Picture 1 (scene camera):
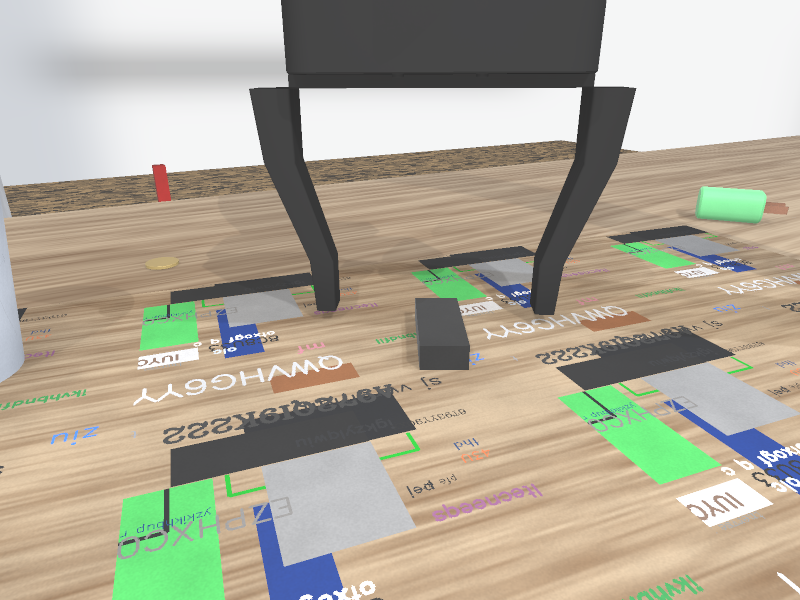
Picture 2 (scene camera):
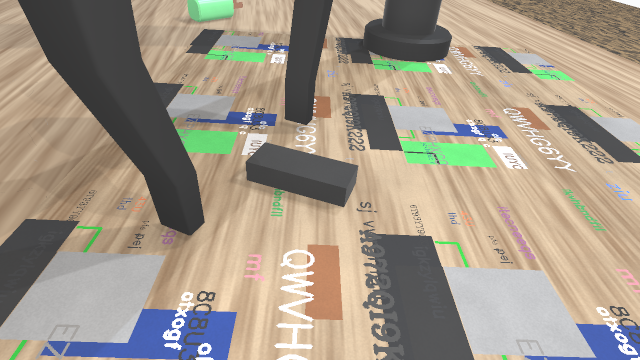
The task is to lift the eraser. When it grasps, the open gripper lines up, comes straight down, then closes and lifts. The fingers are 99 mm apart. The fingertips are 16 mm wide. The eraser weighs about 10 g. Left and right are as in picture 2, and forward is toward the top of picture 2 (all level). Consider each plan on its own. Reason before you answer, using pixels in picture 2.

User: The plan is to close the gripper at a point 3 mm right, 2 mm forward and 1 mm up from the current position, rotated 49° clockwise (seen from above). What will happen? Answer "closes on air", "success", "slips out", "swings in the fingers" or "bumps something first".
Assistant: Open fingertips: (159, 168) and (346, 147)
Their height above the table: 7 mm
Way in: clear.
The fingers overlap it by 5 mm from their tips.
They meet a corner or a slope.
That's too steep for friction to hold.
Answer: slips out

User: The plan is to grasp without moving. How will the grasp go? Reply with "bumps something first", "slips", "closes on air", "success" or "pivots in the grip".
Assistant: Open fingertips: (190, 215) and (295, 122)
Their height above the table: 6 mm
Way in: clear.
The fingers overlap it by 5 mm from their tips.
Width at the pads: 20 mm
Once gripped, the pads press on it head-on.
Weight: about 10 g
Center of mass: (302, 172), 24 mm horizontally from the middle of where it's gripped
The pads can hold that.
Answer: success
